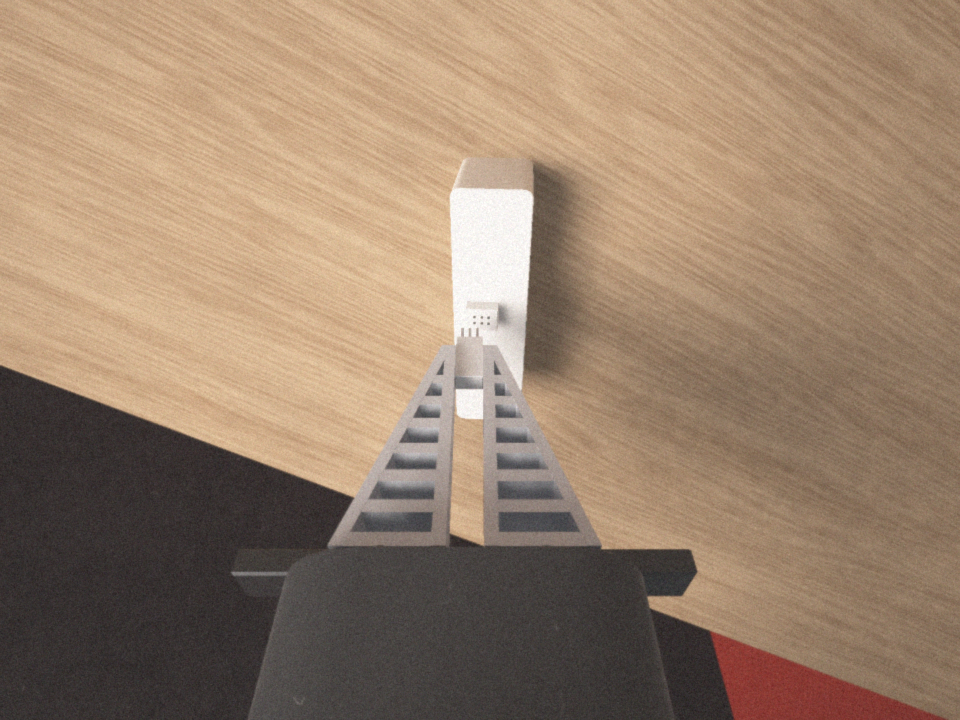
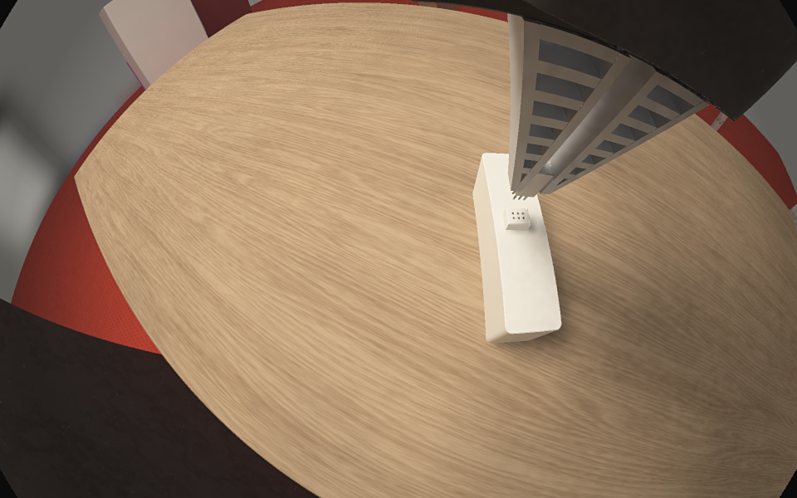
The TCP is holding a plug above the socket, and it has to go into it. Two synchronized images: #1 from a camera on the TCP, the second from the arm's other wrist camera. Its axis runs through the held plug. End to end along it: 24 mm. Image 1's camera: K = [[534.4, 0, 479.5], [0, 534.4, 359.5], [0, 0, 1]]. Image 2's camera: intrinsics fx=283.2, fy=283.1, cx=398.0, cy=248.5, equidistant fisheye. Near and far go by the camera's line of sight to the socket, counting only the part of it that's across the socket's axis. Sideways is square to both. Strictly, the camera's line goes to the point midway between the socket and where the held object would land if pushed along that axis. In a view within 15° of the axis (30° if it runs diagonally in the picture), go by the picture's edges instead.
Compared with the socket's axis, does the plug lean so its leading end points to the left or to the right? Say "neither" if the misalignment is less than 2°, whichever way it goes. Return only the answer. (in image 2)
left
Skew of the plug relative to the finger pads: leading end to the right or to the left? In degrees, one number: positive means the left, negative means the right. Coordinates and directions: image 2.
0
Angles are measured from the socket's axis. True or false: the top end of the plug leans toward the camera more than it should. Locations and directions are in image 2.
True
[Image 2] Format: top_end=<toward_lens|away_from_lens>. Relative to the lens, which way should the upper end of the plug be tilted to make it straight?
top_end=away_from_lens
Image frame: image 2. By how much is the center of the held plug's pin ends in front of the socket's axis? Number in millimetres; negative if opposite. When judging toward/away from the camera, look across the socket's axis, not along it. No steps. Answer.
0
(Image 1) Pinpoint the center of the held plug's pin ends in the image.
(470, 331)
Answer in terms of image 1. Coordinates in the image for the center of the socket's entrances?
(481, 320)
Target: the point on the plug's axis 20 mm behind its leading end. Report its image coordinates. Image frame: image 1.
(469, 373)
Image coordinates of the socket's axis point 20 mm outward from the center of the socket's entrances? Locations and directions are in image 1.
(477, 352)
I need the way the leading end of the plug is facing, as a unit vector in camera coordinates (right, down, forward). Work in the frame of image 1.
[0.00, -0.69, 0.72]
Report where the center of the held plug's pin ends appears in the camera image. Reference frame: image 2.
(518, 196)
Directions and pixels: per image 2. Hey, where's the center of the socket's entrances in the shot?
(518, 215)
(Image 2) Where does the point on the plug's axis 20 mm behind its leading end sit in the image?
(537, 173)
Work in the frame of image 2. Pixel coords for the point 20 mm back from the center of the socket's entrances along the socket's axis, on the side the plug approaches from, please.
(532, 190)
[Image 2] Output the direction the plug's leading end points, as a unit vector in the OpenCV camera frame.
[-0.01, 0.29, 0.96]
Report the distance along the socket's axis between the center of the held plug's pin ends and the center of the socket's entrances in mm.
12 mm
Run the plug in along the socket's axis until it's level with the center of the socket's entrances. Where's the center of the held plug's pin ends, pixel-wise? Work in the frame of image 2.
(511, 210)
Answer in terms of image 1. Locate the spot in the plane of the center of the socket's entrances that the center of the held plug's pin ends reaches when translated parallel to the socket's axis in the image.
(473, 313)
